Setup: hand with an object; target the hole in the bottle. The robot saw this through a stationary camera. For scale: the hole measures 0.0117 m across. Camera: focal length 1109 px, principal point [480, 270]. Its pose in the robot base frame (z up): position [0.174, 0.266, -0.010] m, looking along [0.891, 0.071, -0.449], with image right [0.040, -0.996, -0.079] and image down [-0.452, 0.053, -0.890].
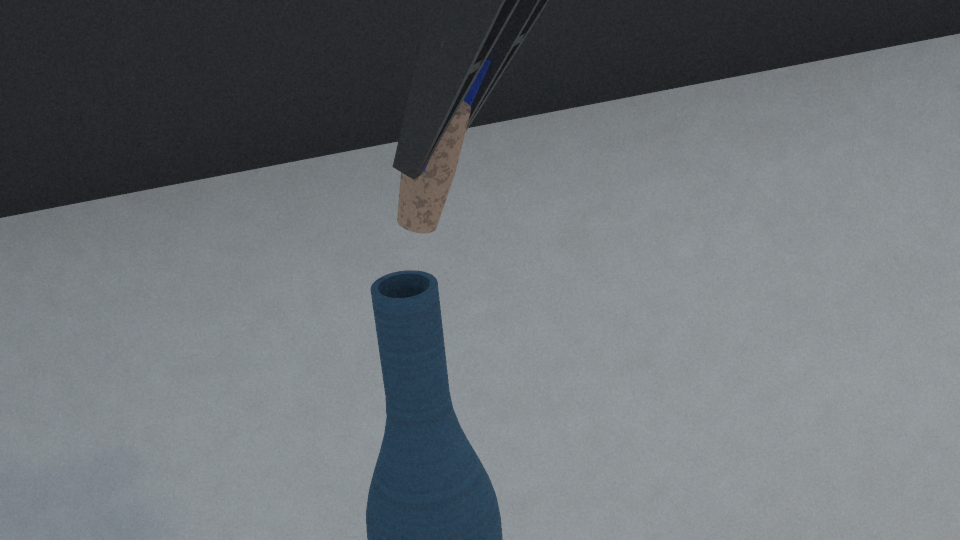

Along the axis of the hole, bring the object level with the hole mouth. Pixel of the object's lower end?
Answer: [424, 288]
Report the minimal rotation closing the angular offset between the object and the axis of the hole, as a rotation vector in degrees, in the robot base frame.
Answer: [-17, 1, 0]
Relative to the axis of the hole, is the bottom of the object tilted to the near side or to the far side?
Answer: Far side
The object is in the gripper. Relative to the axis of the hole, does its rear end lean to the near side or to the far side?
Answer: Near side
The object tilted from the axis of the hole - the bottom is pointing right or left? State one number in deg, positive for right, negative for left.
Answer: -16
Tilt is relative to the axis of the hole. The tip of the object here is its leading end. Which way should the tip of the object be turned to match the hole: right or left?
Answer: Right
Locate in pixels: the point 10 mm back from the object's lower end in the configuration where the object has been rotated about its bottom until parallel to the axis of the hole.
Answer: [411, 180]
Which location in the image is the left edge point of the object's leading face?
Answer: [397, 220]
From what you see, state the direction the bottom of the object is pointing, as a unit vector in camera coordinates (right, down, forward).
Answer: [-0.21, 0.86, 0.47]
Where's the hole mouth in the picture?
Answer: [404, 285]
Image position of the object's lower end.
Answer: [416, 223]
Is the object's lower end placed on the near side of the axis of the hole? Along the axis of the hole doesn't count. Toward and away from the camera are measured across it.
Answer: Yes
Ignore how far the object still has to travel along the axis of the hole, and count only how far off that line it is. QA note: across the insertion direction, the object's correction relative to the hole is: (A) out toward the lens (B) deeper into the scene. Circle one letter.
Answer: B
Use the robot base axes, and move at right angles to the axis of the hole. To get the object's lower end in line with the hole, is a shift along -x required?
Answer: No
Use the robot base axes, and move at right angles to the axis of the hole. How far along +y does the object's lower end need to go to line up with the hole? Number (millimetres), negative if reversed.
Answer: 4.7
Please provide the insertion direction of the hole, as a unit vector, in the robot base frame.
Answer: [0.00, 0.00, -1.00]
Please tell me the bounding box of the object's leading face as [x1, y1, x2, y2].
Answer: [397, 213, 436, 233]
